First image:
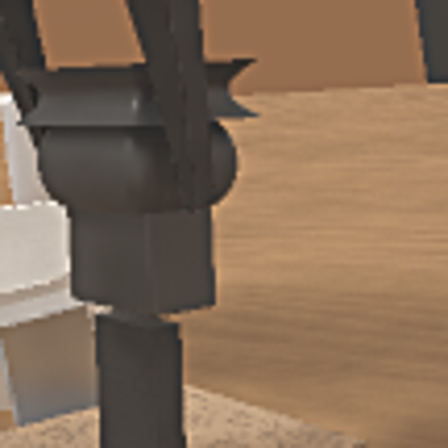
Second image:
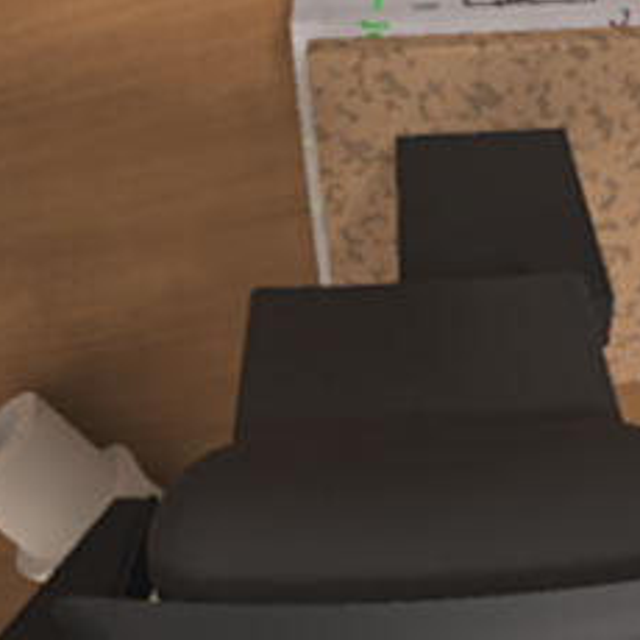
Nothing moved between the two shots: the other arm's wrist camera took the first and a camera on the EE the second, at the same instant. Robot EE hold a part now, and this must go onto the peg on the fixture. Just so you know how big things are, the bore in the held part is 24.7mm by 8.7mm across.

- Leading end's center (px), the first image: [142, 302]
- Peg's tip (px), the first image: [136, 318]
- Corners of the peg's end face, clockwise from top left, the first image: [93, 314], [121, 308], [180, 323], [152, 329]
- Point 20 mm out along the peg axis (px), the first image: [132, 233]
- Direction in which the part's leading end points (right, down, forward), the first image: [0.05, 1.00, 0.07]
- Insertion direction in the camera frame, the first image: [0.04, 1.00, 0.08]
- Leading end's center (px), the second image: [419, 341]
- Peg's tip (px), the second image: [507, 330]
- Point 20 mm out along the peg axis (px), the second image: [528, 467]
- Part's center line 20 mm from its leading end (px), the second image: [431, 493]
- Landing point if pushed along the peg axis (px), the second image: [417, 303]
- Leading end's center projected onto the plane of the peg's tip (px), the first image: [143, 328]

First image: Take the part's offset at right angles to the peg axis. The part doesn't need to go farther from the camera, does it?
Yes, it does.

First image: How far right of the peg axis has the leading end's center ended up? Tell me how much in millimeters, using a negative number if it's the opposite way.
1.5

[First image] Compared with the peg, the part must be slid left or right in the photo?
Left

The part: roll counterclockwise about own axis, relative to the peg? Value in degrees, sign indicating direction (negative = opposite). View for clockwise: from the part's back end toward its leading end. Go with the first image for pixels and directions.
-1

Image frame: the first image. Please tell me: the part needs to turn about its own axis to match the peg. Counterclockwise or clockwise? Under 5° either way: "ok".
ok

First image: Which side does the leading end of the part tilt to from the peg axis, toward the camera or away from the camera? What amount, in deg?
1° toward

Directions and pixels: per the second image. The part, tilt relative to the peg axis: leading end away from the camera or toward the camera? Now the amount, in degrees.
0°

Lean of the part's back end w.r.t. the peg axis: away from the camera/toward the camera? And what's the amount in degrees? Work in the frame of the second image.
0°
